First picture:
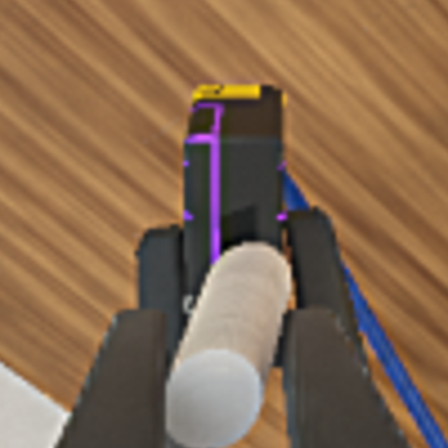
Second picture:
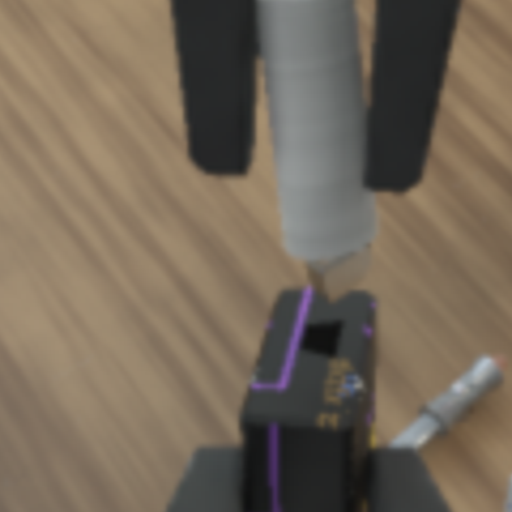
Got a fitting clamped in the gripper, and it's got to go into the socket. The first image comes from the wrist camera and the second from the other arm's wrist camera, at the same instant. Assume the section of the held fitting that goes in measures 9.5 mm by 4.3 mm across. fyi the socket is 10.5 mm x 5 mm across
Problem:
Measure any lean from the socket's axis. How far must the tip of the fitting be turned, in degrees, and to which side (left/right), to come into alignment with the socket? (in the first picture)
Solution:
6 degrees, left
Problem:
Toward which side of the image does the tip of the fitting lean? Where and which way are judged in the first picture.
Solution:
Right
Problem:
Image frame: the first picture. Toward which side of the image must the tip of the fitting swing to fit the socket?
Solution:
Left
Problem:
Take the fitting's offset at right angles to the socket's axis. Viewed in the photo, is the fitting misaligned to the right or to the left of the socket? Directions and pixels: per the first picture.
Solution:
Right
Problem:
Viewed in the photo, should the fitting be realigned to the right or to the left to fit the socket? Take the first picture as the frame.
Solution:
Left
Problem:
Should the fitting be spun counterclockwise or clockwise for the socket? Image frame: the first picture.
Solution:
Counterclockwise
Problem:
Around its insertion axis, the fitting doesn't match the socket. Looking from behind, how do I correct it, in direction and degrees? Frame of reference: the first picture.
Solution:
Counter-clockwise by 32°
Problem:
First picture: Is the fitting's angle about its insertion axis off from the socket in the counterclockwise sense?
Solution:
No.
